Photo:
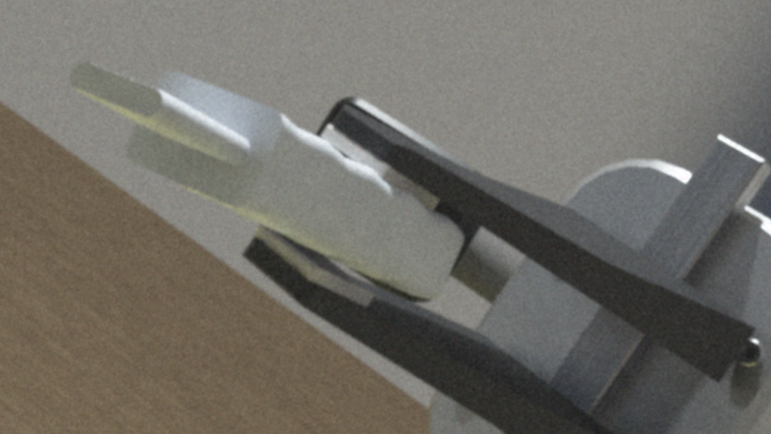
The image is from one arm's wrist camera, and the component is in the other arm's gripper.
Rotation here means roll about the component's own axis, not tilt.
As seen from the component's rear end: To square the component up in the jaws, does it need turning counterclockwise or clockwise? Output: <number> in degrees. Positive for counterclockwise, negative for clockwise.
12
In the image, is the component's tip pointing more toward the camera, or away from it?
toward
